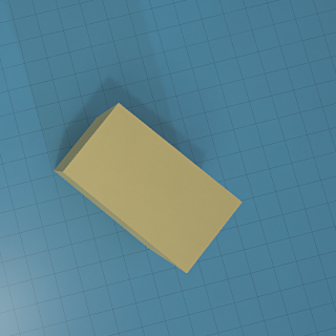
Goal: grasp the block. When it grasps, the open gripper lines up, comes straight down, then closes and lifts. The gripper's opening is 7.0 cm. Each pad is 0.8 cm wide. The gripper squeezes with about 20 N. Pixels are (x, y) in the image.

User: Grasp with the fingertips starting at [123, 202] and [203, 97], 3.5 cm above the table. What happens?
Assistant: A finger hits the block on the way in.
